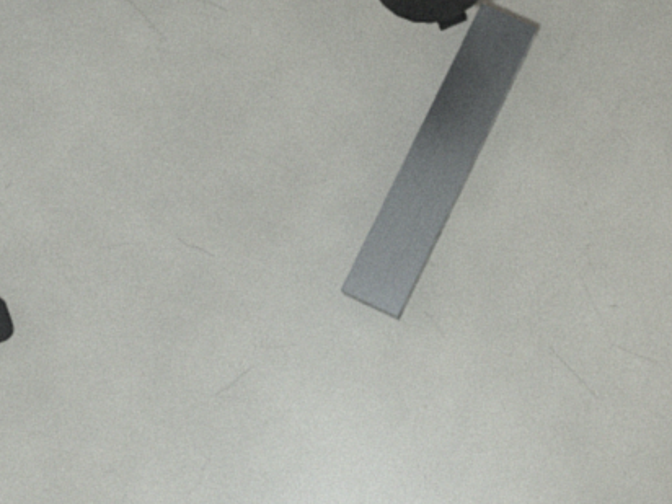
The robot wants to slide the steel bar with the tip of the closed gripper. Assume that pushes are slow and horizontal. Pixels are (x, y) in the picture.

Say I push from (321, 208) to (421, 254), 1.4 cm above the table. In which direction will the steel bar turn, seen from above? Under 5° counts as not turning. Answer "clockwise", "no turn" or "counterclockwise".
counterclockwise
